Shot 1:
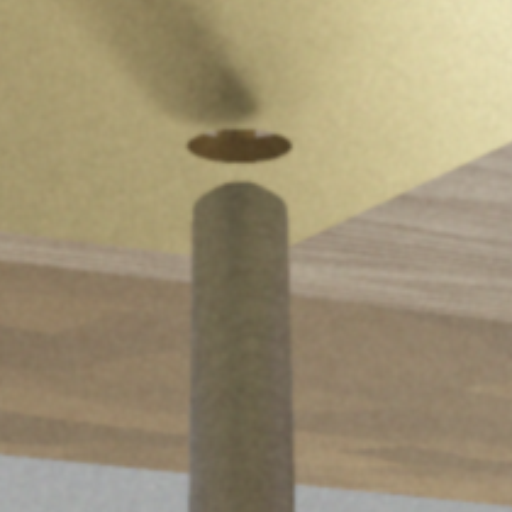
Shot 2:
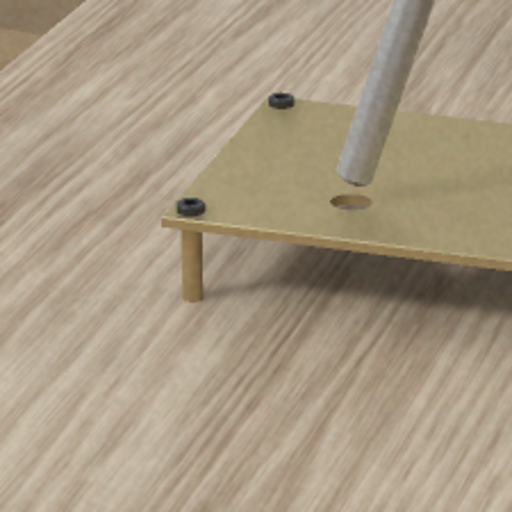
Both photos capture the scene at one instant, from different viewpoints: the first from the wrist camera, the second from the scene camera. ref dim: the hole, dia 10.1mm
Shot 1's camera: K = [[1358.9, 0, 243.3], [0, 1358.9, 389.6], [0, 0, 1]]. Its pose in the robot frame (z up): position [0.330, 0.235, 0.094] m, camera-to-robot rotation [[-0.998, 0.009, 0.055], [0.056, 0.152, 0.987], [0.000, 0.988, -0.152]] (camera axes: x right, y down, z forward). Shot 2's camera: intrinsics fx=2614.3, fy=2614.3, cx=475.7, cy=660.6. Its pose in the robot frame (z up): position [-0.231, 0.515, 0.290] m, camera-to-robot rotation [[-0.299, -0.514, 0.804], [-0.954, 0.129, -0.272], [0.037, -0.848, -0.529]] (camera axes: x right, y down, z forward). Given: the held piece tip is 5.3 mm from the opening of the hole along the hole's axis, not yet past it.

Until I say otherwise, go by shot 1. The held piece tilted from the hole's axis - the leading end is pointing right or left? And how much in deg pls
0 deg
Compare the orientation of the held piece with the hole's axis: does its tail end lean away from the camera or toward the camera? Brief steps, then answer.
If it were straight, the held piece would be seen about 73° from end-on
It's seen about 55° from end-on
Its tail end leans 73 - 55 = 18° toward the camera, so its leading end points away from the camera
Answer: toward
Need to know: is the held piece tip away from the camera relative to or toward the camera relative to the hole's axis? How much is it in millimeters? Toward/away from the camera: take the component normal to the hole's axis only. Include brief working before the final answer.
Shot 1: leading end at [240, 200], hole at [239, 146]
Shot 2: leading end at [352, 181], hole at [351, 202]
Let g be the gap along the axis, d the offset away from shot 1's camera, and s the offset to the right in shot 1
s ≈ 0.0 mm
In shot 1 it looks 5.0 mm out along the axis: 0.95 g + 0.32 d = 5.0
In shot 2 it looks 0.1 mm across the axis (right is positive): -0.98 d + 0.21 s = 0.1
Solving: g = 5.3 mm, d = -0.1 mm
Answer: 0.1 mm toward
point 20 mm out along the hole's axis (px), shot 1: [239, 353]
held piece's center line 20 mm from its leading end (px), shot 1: [241, 389]
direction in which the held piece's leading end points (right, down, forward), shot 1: [-0.01, -0.89, 0.45]
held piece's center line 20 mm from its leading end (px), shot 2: [379, 103]
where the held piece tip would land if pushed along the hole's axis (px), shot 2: [351, 202]
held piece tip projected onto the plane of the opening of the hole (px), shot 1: [240, 146]
